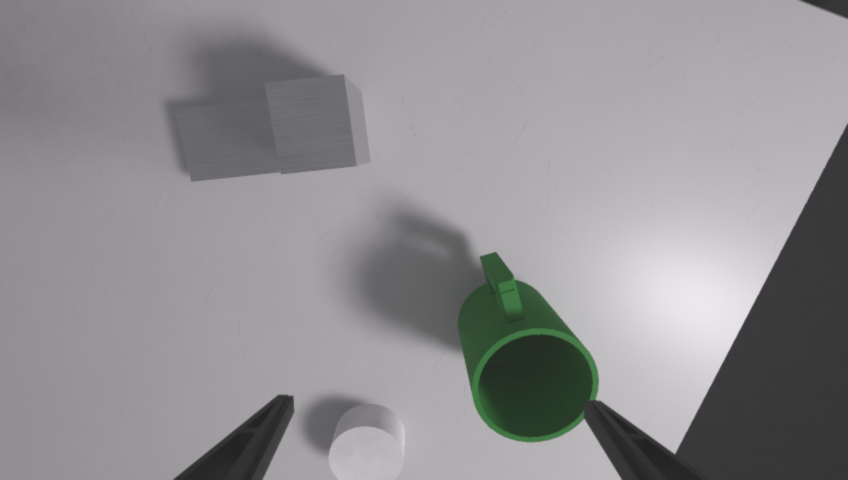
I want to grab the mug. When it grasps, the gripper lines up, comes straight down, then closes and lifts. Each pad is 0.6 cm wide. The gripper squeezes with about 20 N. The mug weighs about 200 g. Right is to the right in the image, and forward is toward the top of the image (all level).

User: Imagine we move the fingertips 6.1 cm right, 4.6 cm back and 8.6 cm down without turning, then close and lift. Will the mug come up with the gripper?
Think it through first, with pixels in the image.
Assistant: Open fingertips: (455, 381) and (624, 384)
Their height above the table: 9.0 cm
Way in: clear.
Between the pads: nothing. They close 0.3 cm short of it.
Answer: No.
